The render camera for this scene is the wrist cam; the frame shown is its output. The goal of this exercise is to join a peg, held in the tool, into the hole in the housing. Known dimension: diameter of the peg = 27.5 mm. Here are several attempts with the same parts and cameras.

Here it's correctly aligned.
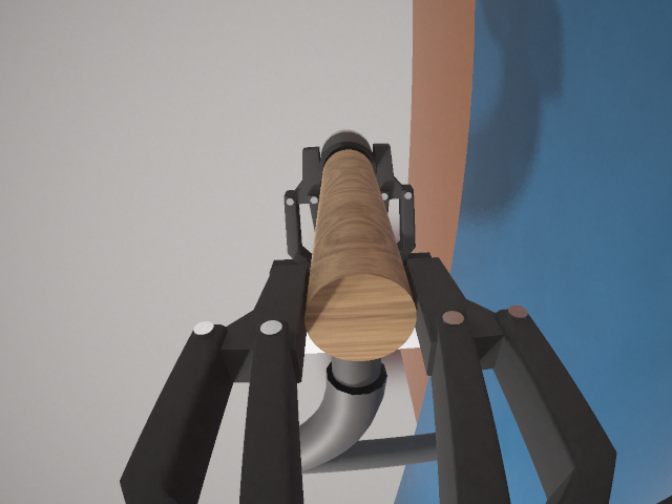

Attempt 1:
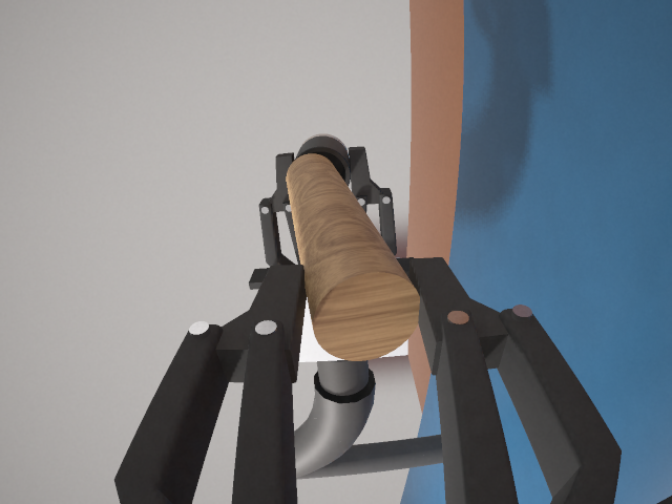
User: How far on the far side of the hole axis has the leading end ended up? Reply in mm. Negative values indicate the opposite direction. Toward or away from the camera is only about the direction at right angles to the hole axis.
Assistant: 1
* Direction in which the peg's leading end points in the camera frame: [-0.17, -0.46, 0.87]

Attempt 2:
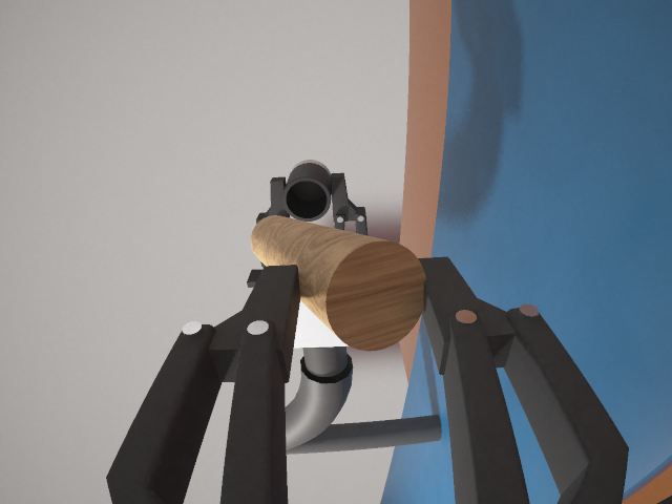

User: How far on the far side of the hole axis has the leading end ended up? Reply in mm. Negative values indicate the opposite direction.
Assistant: 5
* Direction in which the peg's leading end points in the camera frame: [-0.36, -0.14, 0.92]

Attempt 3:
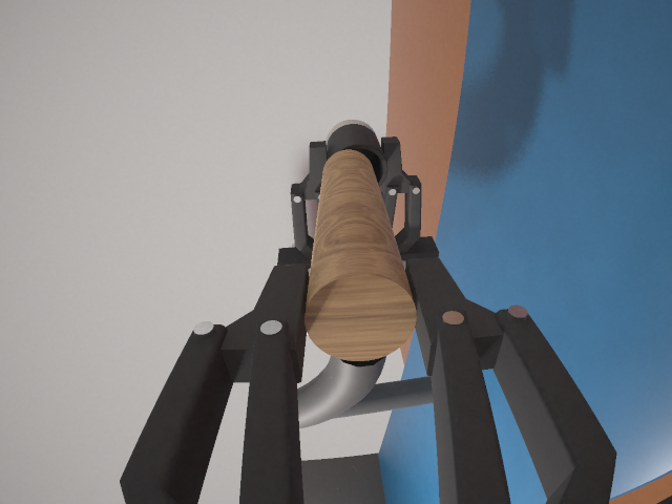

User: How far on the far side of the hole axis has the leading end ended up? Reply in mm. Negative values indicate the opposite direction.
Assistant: -1
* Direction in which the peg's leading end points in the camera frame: [0.00, -0.48, 0.88]

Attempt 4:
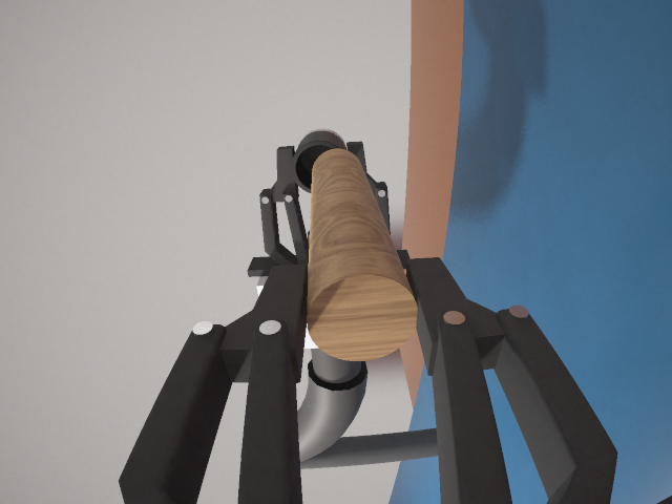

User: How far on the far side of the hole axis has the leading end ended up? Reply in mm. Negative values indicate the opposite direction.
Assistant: -2
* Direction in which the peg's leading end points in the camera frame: [-0.05, -0.49, 0.87]

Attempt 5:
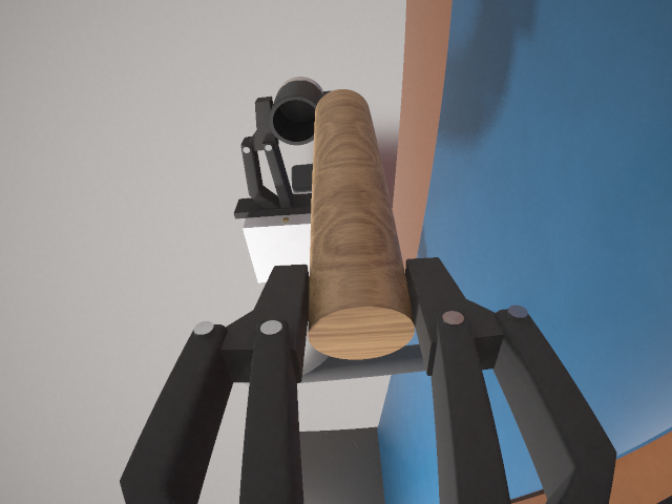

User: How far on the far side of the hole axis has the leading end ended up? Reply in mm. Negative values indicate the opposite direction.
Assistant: -19
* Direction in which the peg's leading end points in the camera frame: [-0.03, -0.74, 0.68]

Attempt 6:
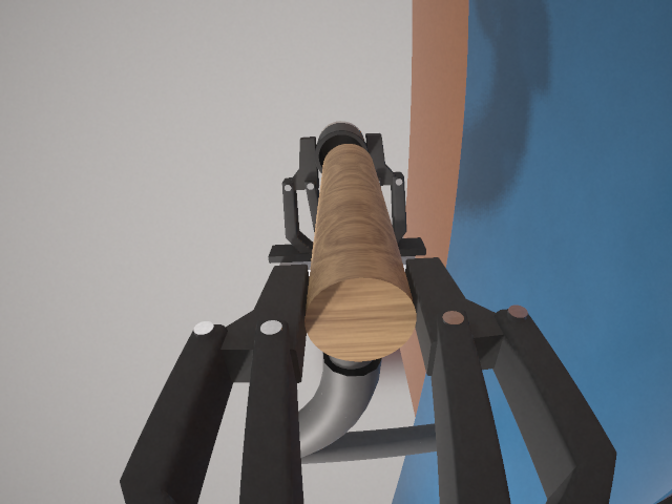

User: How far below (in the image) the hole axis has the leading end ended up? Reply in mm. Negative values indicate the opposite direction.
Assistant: 0
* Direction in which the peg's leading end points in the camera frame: [0.01, -0.51, 0.86]

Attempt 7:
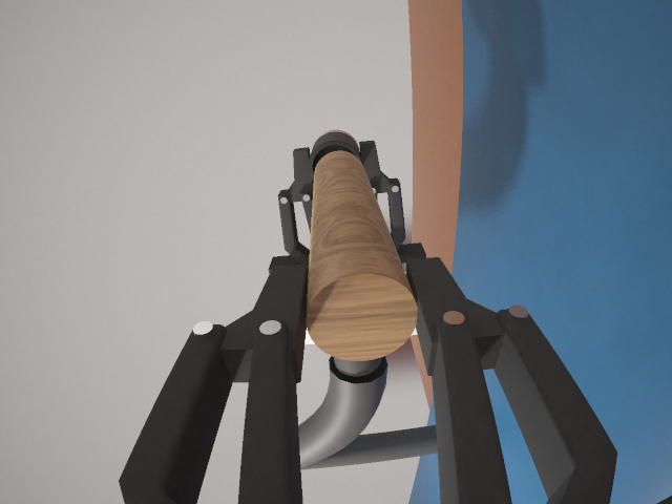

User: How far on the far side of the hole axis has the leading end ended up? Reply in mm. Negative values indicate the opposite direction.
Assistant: -2
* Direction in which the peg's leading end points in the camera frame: [-0.04, -0.48, 0.88]
